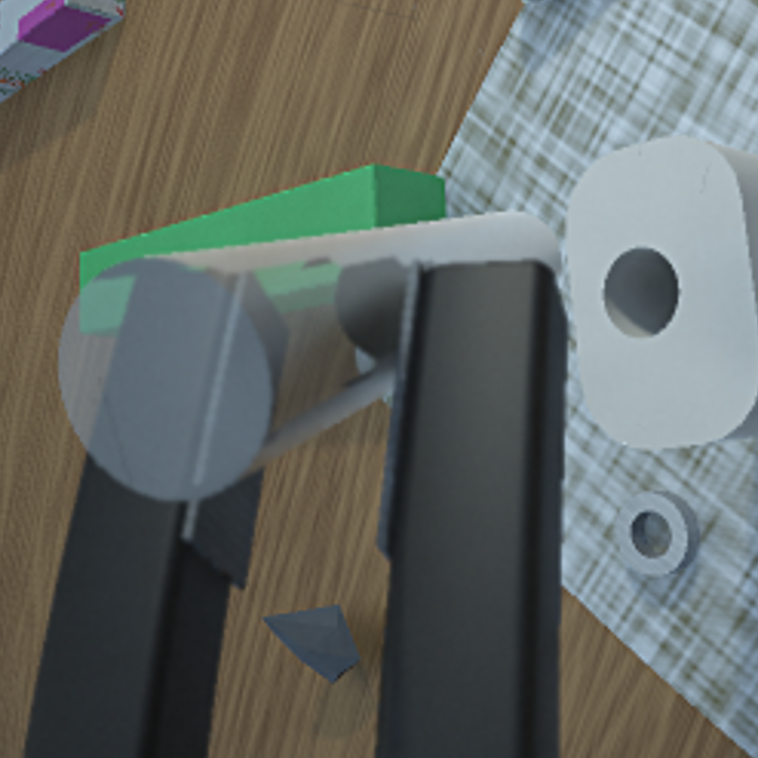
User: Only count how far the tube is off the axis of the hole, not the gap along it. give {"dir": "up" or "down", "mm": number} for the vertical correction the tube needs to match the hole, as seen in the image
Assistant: {"dir": "down", "mm": 3}
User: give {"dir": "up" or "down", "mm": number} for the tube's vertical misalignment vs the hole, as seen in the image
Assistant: {"dir": "up", "mm": 3}
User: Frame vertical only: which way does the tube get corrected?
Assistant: Toward the bottom
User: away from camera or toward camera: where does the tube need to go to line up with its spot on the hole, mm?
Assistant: toward camera, 1 mm
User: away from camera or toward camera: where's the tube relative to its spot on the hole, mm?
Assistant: away from camera, 1 mm
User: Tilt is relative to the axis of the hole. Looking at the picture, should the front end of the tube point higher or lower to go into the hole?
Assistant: lower
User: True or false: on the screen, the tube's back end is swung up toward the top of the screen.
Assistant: False
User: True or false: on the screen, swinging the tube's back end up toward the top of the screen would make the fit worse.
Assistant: False
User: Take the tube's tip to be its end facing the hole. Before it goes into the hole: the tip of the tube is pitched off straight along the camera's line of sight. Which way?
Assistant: Away from the lens
